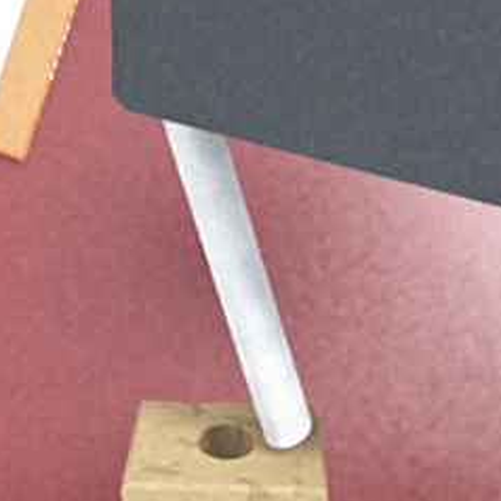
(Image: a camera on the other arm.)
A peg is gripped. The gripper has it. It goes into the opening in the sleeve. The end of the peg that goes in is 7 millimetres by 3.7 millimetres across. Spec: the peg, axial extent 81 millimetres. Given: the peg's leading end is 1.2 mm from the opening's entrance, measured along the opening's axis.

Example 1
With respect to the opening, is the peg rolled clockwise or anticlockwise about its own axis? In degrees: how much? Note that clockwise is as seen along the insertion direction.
1 degree clockwise
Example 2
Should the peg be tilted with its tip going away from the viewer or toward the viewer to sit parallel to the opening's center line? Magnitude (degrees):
2 degrees toward
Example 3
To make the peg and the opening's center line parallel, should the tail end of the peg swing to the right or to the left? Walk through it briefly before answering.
Tip at (288, 428)
20 mm back along its center line: (210, 181)
If it were straight, that would be at (301, 167)
The difference has a component of 90.6 px to the left
At about 13.87 px/mm, that's 90.6 / 13.87 = 6.5 mm
Its tail end leans asin(6.5 / 20) = 19° that way, so its tip points to the right
=> Right
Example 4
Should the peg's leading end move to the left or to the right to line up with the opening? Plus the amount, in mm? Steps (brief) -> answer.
Tip at (288, 428), opening at (226, 440)
Gap along the axis ≈ 1.2 mm
Pushed straight in, it lands at (287, 442)
Its miss has a component of 60.8 px to the right
Scale that way ≈ 12.55 px/mm
Offset = 60.8 / 12.55 = 4.8 mm
=> 4.8 mm left
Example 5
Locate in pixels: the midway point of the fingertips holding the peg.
(121, 33)
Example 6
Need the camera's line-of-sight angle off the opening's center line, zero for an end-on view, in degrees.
69
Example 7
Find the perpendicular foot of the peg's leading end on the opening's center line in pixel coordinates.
(226, 426)
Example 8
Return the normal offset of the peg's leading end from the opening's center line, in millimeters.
4.8
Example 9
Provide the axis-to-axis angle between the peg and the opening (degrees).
19
